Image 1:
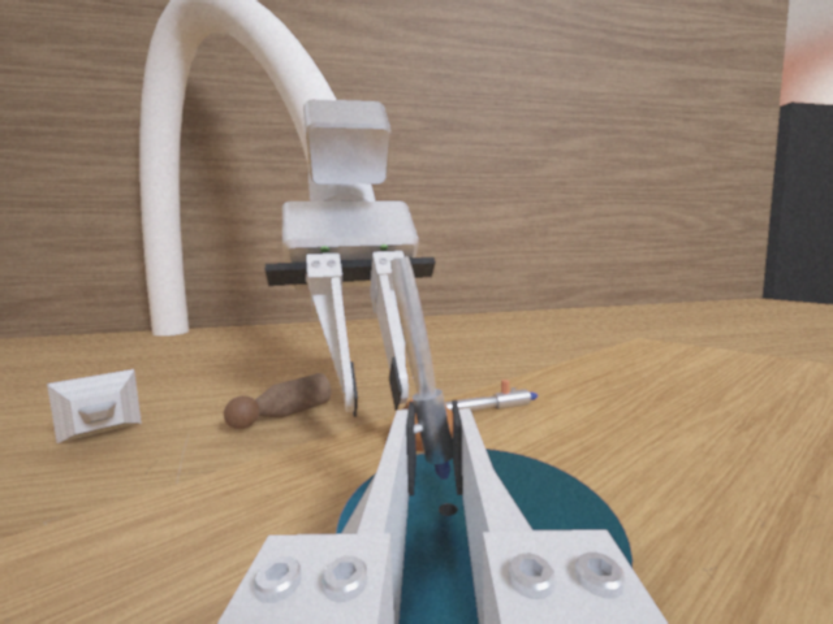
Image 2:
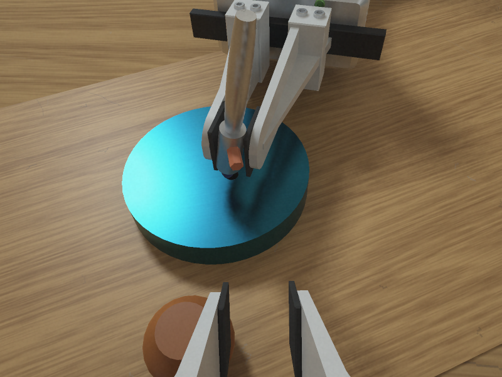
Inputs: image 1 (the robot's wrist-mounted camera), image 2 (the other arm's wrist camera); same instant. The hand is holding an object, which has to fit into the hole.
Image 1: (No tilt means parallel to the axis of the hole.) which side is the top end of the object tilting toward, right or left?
left
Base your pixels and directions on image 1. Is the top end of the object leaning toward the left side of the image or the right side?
Left side
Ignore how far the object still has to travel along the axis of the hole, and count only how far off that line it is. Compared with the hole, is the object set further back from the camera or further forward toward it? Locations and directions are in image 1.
Further back
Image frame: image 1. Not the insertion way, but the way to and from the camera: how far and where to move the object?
6 mm closer to the camera
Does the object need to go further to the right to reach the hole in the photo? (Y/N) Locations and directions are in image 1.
Y
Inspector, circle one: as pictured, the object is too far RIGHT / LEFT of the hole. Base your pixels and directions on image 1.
Left
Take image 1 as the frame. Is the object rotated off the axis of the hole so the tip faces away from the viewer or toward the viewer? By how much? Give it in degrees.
0.5° toward
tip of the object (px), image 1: (444, 477)
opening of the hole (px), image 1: (448, 509)
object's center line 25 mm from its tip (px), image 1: (429, 405)
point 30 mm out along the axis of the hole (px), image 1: (446, 417)
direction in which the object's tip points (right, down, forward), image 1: [0.20, 0.97, 0.11]
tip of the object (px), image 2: (227, 175)
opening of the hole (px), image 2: (231, 174)
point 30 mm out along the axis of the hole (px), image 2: (225, 123)
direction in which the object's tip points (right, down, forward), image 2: [-0.12, 0.57, 0.82]
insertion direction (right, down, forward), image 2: [0.04, 0.62, 0.78]
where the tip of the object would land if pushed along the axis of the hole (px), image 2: (228, 186)
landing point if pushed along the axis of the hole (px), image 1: (444, 496)
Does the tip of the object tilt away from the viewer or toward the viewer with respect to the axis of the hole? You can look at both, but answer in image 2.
away
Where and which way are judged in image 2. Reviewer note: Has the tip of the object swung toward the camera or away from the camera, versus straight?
The tip has swung 4.8° away from the camera.
